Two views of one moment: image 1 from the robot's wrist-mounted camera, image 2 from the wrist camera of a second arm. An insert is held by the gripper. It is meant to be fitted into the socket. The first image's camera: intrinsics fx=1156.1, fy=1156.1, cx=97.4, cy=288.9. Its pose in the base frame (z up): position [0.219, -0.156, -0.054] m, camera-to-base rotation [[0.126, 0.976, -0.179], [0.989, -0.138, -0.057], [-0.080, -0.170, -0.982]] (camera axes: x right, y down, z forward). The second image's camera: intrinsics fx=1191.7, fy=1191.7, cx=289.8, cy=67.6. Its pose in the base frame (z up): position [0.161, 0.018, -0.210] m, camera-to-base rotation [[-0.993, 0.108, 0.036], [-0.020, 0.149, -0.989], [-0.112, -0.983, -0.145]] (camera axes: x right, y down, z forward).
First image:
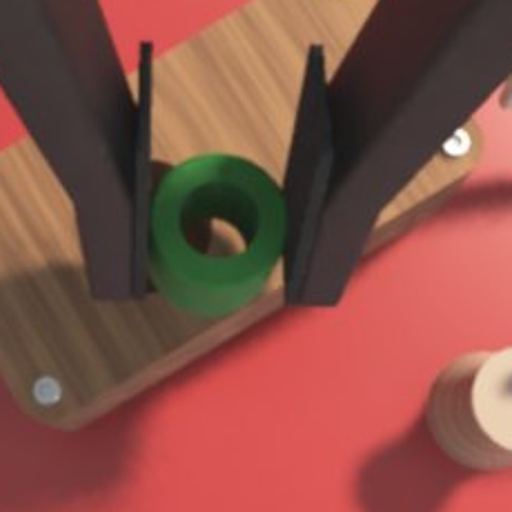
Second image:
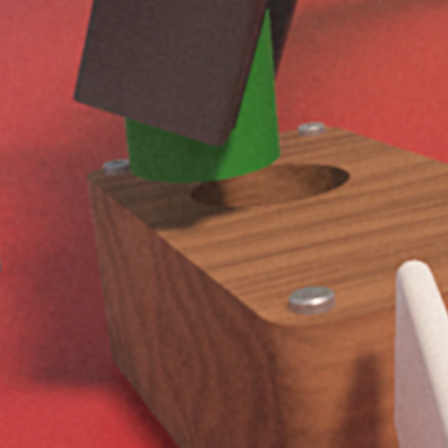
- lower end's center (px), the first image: [209, 253]
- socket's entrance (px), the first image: [143, 225]
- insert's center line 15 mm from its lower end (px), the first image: [216, 230]
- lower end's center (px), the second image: [205, 159]
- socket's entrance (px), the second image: [269, 183]
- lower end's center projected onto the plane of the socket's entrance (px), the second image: [211, 207]
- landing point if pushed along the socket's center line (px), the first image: [209, 261]

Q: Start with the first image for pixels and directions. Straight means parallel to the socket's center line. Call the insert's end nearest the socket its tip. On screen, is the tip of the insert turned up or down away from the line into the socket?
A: down

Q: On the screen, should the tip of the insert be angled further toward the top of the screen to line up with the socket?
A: Yes

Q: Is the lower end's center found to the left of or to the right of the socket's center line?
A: right

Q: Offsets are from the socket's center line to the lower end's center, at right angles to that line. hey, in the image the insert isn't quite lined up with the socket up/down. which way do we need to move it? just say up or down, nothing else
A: up

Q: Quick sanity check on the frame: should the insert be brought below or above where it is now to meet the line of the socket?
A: Above

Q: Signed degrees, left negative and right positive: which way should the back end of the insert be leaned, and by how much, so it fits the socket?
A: -3°

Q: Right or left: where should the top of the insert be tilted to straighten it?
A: left
